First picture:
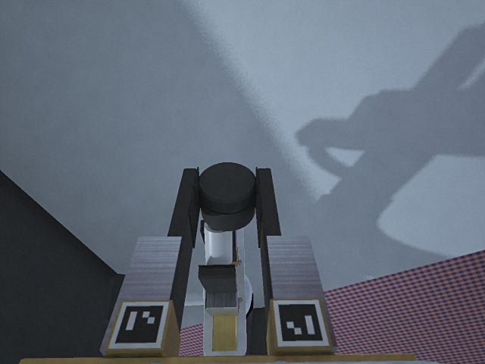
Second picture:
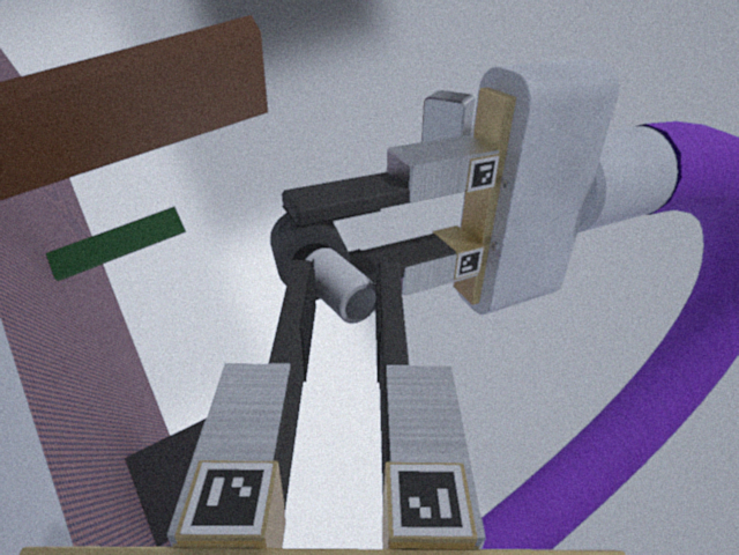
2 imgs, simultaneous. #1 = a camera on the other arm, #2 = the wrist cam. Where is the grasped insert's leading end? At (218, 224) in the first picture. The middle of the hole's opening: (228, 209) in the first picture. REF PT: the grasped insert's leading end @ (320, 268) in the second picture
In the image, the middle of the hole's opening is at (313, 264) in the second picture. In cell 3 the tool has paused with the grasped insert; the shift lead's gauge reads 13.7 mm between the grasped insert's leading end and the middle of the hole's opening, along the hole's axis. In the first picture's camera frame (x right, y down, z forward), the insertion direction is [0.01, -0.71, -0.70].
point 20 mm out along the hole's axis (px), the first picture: (228, 230)

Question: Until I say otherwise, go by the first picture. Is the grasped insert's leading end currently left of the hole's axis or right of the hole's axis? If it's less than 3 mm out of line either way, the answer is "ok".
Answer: left

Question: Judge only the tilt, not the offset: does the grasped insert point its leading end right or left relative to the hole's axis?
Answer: right
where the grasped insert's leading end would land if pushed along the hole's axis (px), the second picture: (313, 251)
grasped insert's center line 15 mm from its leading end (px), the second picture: (340, 286)
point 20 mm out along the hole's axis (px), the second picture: (324, 290)

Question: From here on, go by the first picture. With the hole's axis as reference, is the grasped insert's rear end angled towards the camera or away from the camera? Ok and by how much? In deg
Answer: 18° towards

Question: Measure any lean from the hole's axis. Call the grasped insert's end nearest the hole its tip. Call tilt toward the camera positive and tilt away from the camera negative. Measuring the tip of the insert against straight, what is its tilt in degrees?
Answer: -18°
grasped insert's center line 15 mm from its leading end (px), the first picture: (218, 244)
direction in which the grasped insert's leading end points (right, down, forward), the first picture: [0.02, -0.90, -0.45]
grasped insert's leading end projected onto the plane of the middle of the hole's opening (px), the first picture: (217, 210)
